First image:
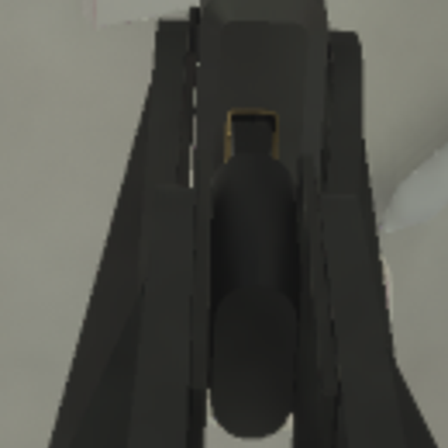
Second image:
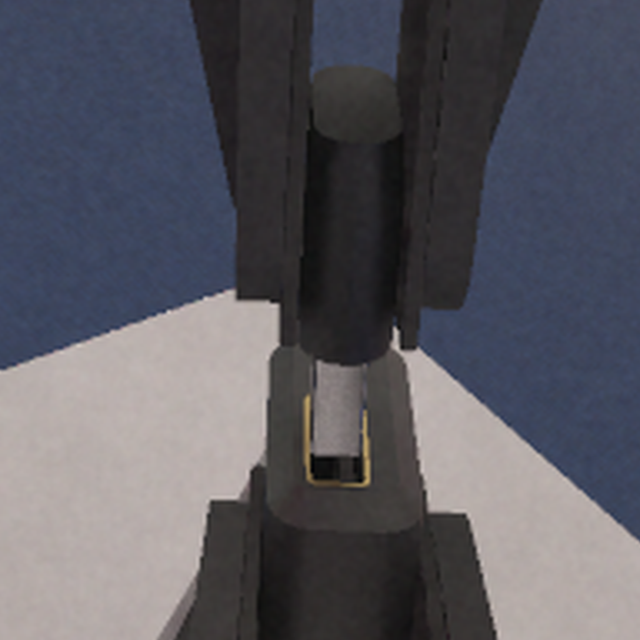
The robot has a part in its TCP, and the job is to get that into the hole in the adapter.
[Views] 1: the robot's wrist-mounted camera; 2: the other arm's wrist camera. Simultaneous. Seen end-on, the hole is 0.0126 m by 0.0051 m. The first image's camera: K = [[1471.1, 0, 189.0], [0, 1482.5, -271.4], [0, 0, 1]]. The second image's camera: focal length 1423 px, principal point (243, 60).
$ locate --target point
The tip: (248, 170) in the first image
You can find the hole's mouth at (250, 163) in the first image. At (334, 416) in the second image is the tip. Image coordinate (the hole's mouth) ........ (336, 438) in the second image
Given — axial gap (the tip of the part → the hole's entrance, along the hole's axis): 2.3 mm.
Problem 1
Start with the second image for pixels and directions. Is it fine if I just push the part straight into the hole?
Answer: Yes. It's lined up and straight, so slide it straight in.
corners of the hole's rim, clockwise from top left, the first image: (231, 112), (275, 114), (270, 214), (226, 212)
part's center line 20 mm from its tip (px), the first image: (251, 276)
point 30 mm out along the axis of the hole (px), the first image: (255, 329)
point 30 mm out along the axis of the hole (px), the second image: (355, 160)
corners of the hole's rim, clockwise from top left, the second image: (309, 397), (359, 399), (366, 484), (310, 481)
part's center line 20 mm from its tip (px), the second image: (346, 234)
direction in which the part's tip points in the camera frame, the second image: [-0.03, 0.92, 0.40]
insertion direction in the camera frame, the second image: [-0.03, 0.92, 0.40]
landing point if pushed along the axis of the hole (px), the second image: (333, 435)
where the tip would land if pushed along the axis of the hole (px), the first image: (248, 159)

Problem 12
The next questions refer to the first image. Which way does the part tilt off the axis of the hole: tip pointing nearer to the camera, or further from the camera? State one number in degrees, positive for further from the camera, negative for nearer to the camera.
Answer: 0
